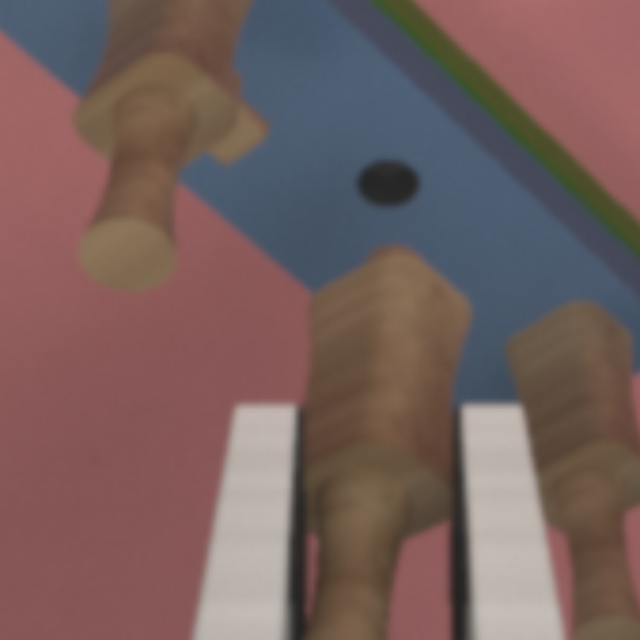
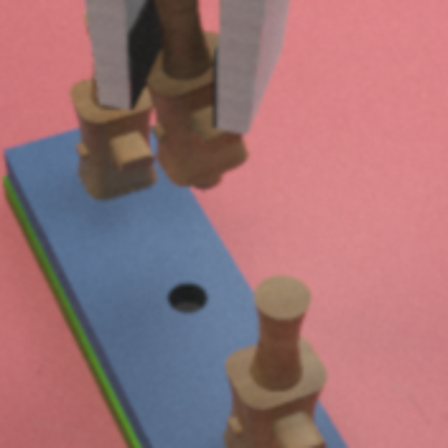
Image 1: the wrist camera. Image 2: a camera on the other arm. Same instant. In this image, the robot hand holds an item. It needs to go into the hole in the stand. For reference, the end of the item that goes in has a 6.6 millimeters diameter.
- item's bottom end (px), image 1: (395, 265)
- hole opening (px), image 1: (388, 184)
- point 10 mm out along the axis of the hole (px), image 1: (388, 244)
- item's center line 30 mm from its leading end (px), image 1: (360, 533)
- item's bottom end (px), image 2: (205, 177)
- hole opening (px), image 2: (187, 297)
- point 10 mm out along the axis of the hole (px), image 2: (187, 262)
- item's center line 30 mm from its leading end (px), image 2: (185, 47)
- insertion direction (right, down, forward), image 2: [-0.02, 0.60, 0.80]
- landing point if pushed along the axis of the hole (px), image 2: (204, 262)
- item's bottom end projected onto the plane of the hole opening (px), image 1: (393, 121)

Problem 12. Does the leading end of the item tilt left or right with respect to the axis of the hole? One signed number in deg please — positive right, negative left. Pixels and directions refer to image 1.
7

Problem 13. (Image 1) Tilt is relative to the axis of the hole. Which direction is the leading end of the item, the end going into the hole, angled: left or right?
right

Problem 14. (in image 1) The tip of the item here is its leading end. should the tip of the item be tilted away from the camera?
yes

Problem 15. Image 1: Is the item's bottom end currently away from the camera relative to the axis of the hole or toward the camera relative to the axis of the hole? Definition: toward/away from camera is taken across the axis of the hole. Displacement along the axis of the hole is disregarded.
toward
